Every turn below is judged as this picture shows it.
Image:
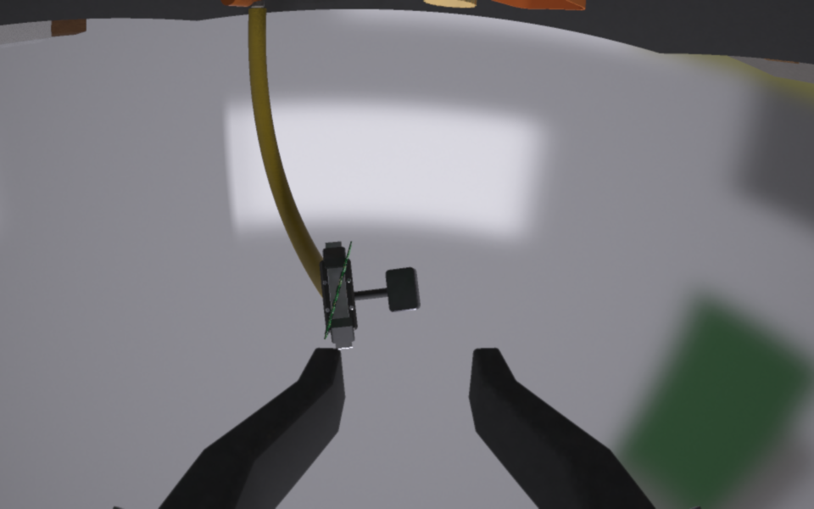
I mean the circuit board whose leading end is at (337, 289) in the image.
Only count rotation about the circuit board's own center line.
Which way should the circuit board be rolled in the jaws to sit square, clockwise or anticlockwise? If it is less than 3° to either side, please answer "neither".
anticlockwise
